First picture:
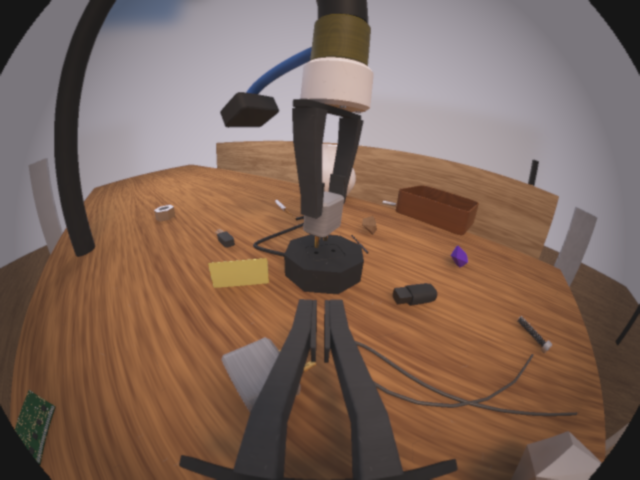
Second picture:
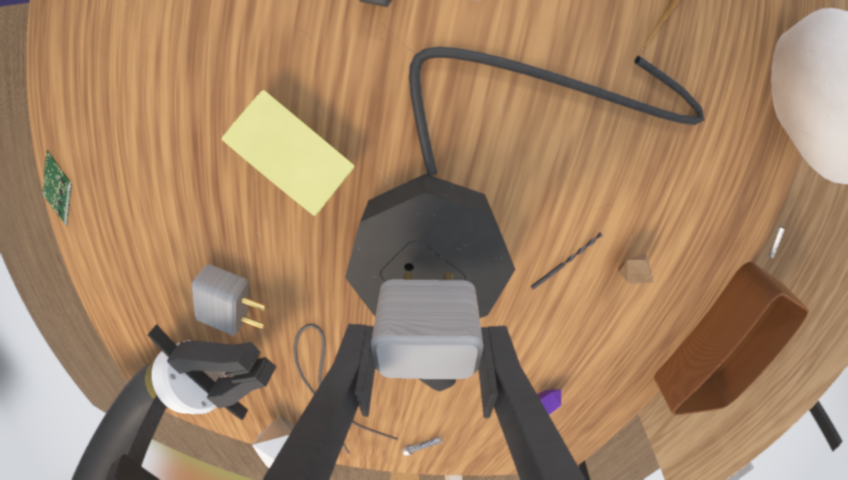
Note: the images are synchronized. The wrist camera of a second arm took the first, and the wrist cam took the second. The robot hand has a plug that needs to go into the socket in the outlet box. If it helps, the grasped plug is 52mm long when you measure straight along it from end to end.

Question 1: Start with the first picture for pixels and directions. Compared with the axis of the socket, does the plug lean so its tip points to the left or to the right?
left

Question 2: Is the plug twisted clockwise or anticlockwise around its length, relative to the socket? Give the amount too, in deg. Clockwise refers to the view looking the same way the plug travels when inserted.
anticlockwise, 41.4°

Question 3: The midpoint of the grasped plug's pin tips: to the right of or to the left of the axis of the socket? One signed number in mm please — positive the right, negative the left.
-4.6

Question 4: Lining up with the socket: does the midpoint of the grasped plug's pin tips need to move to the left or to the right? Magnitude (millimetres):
right, 4.6 mm

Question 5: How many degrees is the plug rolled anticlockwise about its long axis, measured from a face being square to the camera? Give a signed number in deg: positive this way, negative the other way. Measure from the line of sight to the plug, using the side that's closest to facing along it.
-27.6

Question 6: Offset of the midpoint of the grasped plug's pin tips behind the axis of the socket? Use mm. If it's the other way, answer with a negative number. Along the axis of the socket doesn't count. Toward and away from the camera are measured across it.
5.1

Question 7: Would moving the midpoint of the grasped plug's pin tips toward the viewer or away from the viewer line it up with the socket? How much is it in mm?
toward, 5.1 mm

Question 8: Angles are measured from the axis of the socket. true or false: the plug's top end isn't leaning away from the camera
true

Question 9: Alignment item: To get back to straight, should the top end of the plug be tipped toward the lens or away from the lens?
The top end should be tipped 2.0° away from the lens.
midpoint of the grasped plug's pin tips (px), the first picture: [321, 243]
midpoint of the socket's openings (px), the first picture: [324, 251]
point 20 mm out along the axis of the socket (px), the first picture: [326, 234]
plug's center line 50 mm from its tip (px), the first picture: [325, 198]
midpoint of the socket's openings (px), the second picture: [423, 277]
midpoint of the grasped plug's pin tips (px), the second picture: [428, 274]
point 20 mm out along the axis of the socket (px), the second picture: [423, 303]
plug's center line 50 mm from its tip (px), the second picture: [426, 359]
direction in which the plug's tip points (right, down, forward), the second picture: [0.01, -0.54, 0.84]
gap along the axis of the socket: 6.5 mm
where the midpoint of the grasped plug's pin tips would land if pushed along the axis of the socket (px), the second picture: [427, 266]
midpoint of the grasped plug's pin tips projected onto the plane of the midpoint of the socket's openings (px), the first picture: [320, 249]

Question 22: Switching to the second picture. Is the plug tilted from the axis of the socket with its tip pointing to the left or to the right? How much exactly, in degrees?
right, 0.8°
